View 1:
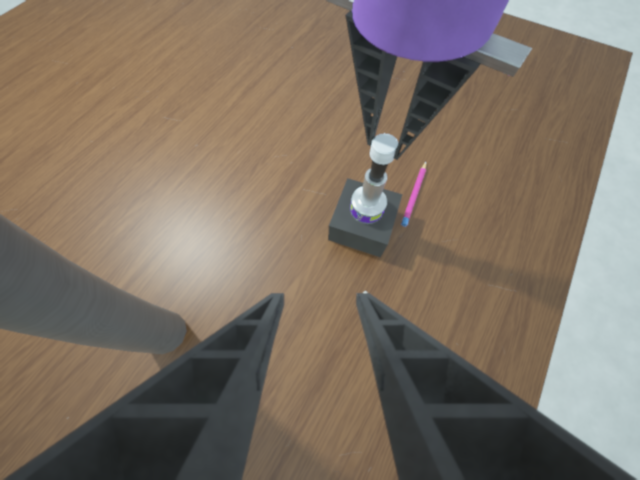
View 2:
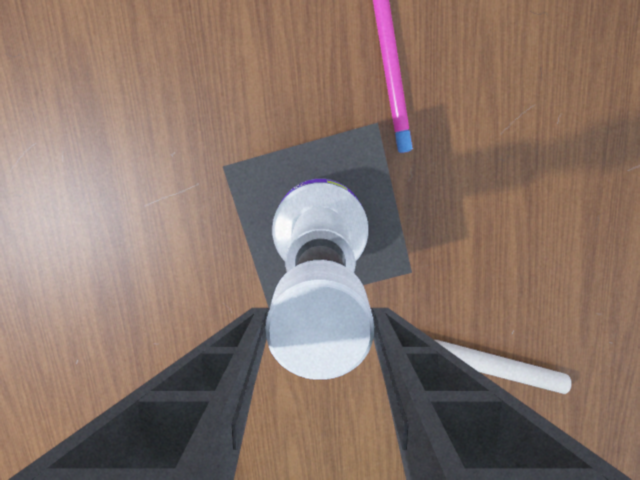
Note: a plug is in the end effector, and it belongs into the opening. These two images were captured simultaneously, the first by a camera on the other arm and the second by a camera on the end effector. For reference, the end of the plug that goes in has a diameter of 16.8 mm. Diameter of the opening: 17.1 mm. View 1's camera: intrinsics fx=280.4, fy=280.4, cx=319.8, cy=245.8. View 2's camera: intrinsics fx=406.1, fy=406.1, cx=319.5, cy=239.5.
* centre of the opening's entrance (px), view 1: [376, 176]
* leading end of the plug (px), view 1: [377, 173]
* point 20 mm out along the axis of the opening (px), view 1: [379, 163]
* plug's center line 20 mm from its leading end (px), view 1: [380, 160]
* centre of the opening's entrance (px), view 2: [320, 263]
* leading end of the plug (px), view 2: [320, 268]
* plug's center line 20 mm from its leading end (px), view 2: [320, 291]
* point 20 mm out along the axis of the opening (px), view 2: [320, 284]
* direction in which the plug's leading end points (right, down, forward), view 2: [0.00, -0.25, 0.97]
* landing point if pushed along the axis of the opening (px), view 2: [320, 263]
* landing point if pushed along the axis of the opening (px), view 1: [376, 176]
